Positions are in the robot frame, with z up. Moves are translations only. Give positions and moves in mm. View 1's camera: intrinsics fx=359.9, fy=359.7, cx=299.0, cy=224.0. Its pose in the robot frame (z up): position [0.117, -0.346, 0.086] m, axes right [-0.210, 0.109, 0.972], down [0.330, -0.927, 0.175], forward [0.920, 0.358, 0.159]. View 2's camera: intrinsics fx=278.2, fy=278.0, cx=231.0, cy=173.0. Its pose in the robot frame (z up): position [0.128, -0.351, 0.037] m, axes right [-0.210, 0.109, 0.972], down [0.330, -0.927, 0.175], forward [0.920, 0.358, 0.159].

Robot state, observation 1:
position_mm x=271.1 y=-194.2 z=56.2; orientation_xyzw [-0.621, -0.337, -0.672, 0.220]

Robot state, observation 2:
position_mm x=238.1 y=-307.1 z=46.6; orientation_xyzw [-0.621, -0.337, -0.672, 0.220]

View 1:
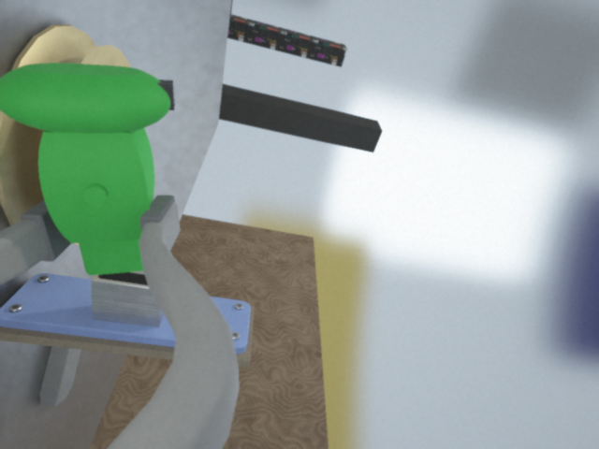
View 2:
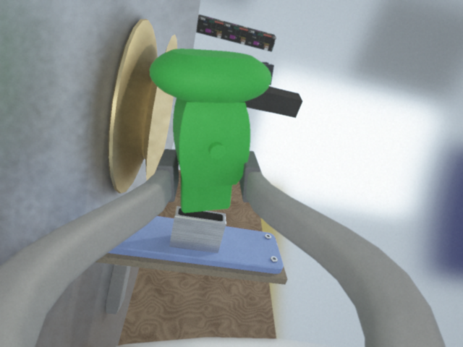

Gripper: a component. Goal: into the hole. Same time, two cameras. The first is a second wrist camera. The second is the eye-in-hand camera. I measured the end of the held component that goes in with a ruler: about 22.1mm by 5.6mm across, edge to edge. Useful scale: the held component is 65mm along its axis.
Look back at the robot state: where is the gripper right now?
x=238.1 y=-307.1 z=46.6
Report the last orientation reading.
[-0.621, -0.337, -0.672, 0.220]
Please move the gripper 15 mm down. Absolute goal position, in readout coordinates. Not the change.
x=238.1 y=-307.1 z=31.6
